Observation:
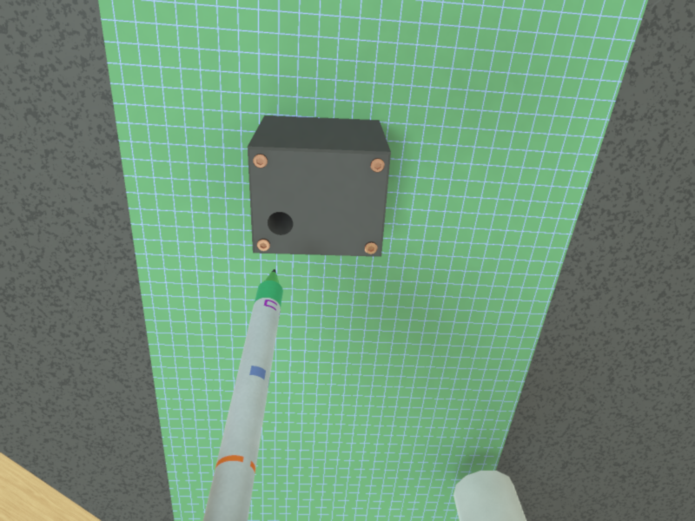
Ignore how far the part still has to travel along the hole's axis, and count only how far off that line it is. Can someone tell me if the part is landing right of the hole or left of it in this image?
It's landing right of it.
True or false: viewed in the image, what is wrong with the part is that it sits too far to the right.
True
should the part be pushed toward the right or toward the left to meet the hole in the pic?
toward the left
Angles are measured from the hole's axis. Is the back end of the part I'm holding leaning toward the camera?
No.
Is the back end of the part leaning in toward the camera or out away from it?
away
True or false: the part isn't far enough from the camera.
False
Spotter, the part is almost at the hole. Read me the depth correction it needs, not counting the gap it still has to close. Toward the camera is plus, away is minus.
+1.9 mm
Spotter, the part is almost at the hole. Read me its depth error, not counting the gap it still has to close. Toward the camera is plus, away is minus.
-1.9 mm
